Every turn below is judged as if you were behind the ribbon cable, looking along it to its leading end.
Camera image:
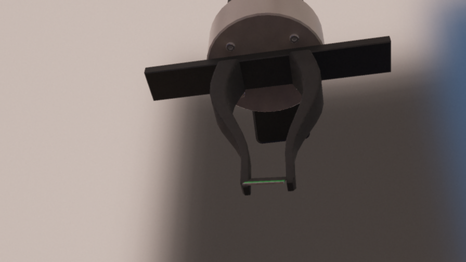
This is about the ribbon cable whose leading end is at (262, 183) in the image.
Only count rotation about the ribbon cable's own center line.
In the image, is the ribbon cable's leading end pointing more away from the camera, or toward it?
Toward
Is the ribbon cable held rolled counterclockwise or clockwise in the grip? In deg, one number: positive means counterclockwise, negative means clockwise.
3.0
